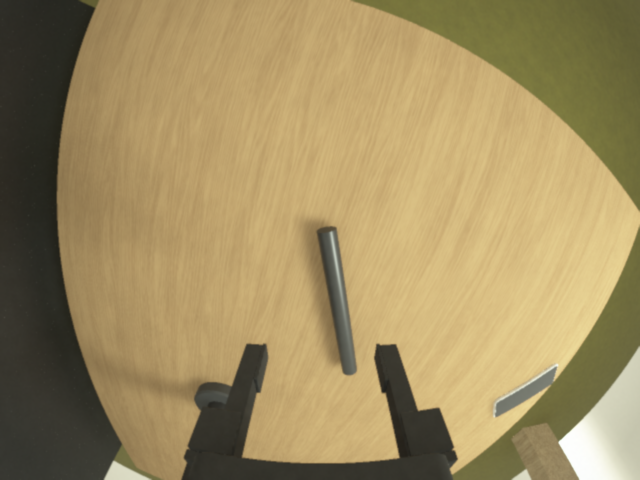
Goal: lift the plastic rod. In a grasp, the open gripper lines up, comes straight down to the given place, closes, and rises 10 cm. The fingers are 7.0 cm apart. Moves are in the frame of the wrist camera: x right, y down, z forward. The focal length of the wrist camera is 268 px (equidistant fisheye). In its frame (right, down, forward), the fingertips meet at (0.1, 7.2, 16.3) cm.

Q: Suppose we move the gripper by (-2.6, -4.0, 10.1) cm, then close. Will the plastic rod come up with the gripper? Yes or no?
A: No
